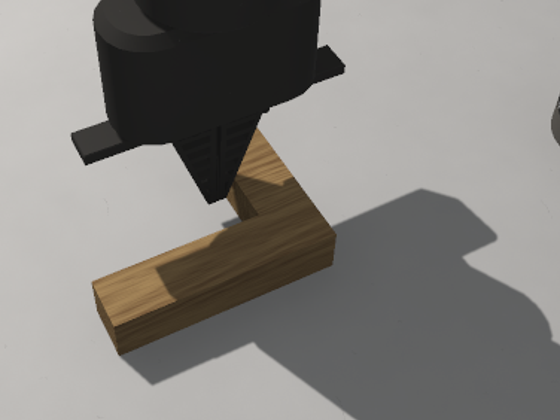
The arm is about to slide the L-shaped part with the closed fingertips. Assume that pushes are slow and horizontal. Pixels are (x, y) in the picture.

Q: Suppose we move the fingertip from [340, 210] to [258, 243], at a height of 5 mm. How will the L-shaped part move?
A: It slides, and turns clockwise by about 20° (seen from above).
